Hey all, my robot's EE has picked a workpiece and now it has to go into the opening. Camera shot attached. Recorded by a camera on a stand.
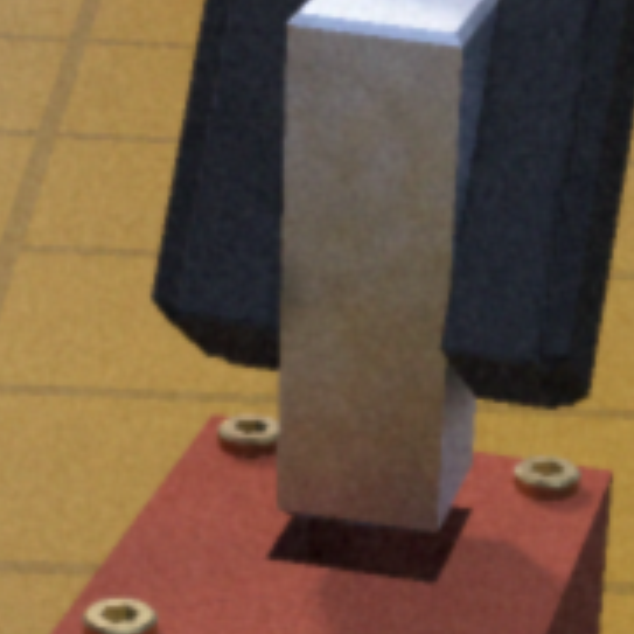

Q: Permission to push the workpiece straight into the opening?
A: Yes. It's lined up and straight, so guide it straight in.
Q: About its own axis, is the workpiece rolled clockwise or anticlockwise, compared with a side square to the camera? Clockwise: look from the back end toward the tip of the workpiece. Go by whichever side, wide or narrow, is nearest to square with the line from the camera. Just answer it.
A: clockwise
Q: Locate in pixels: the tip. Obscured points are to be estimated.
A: (376, 494)
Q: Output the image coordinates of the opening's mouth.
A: (371, 533)
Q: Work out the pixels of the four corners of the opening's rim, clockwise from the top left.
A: (310, 485), (472, 509), (435, 583), (264, 558)
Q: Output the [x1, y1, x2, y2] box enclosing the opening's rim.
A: [264, 485, 472, 583]
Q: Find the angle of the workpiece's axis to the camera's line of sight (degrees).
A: 64 deg
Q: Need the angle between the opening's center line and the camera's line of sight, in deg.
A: 63 deg
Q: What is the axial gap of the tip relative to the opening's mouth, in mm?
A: 3.9 mm
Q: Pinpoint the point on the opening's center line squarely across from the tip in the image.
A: (372, 494)
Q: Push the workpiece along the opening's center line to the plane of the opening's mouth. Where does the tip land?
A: (374, 532)
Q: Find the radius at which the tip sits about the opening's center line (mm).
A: 0.3 mm
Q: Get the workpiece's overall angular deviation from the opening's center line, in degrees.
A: 0 deg
